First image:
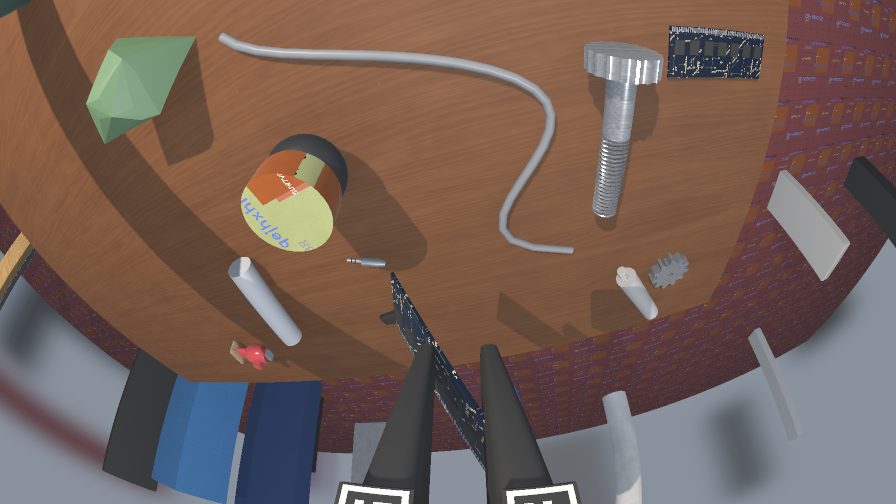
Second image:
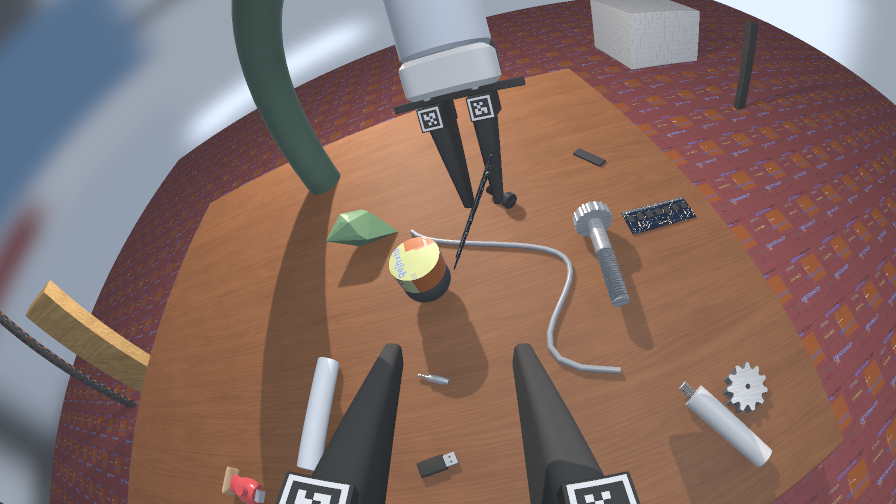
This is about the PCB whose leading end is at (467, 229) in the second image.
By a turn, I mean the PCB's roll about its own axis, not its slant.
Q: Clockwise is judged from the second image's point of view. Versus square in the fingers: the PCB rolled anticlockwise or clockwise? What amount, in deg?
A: 30 degrees clockwise
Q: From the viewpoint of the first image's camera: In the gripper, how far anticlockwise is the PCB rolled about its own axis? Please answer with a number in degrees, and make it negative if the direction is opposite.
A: 30
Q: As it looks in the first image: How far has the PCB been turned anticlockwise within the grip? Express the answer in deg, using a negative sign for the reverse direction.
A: 30
